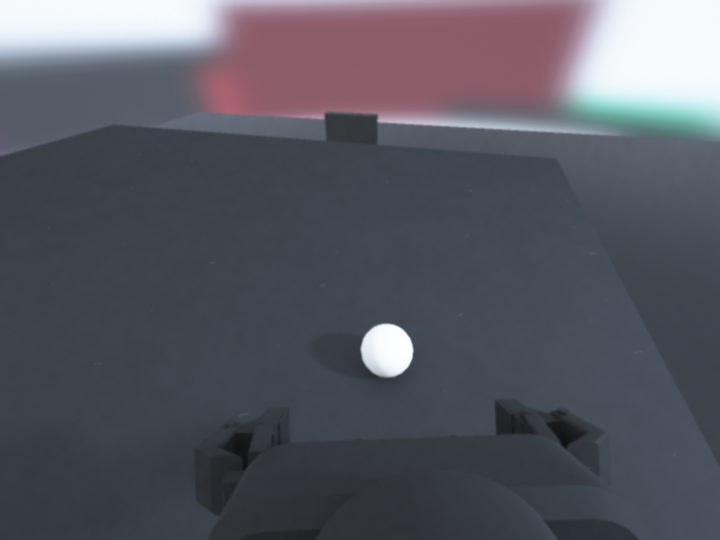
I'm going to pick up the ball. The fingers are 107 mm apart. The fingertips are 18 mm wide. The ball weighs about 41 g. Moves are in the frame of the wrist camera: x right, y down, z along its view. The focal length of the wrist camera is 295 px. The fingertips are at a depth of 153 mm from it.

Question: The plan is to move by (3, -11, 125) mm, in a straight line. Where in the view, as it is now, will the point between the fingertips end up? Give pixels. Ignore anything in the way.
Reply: (380, 341)

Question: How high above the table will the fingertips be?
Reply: 47 mm

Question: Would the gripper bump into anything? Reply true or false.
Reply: false
